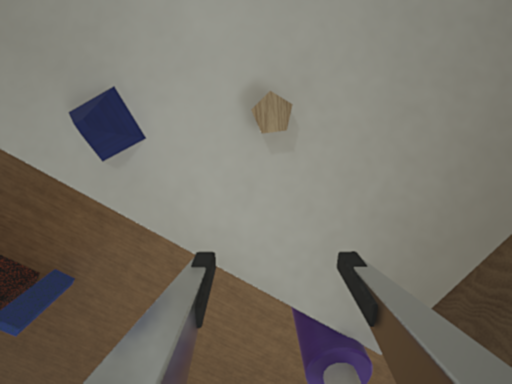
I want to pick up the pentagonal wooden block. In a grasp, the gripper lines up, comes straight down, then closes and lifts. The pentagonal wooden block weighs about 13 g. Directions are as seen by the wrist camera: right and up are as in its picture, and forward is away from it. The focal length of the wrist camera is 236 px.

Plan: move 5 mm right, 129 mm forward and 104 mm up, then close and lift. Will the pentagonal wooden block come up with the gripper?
Yes.
